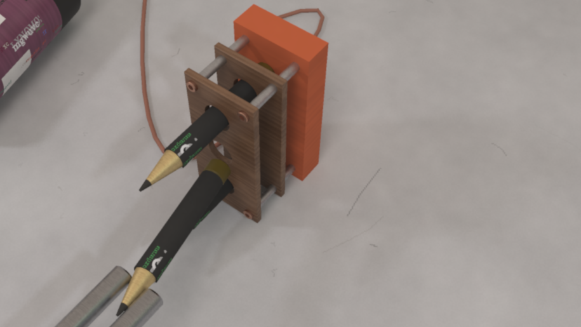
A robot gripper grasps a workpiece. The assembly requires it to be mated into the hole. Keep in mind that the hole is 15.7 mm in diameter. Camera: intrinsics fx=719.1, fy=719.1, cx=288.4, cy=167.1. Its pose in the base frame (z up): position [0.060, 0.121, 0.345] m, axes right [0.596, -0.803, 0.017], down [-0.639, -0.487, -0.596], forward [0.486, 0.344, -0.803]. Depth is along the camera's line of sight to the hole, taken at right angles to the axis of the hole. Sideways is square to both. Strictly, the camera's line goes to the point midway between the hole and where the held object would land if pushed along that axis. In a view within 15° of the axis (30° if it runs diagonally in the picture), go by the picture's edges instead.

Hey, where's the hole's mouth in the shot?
(220, 152)
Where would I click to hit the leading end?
(221, 166)
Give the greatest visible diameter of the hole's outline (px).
30
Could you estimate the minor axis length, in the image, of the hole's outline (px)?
13
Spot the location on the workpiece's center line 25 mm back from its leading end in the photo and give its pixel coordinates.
(196, 201)
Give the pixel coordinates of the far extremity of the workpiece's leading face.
(217, 170)
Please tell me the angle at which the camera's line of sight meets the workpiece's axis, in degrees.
57
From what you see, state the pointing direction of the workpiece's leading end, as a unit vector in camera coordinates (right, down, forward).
[0.43, -0.69, 0.58]
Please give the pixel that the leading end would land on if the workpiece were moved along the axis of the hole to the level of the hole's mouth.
(229, 158)
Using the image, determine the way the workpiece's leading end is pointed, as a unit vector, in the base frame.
[0.98, 0.20, -0.05]
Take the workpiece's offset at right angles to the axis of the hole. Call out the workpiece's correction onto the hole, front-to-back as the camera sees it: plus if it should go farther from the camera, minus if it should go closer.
+2.6 mm
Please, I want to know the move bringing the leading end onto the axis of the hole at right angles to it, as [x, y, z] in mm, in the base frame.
[0.0, 5.9, 0.2]
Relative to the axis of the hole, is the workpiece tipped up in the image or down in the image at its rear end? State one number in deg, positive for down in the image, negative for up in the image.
9
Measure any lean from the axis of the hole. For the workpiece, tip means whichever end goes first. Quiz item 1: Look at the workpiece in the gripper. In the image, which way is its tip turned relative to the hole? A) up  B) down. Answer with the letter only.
A
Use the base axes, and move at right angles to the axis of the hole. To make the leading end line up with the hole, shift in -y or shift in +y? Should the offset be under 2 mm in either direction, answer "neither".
+y
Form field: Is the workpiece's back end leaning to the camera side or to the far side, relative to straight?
The back end leans 8° to the camera side.
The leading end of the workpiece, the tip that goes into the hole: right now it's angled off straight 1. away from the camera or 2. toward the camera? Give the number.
1
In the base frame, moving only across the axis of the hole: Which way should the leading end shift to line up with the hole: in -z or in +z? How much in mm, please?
0.2 mm +z
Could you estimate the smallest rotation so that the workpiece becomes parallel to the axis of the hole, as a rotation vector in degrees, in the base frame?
[0, -3, -11]
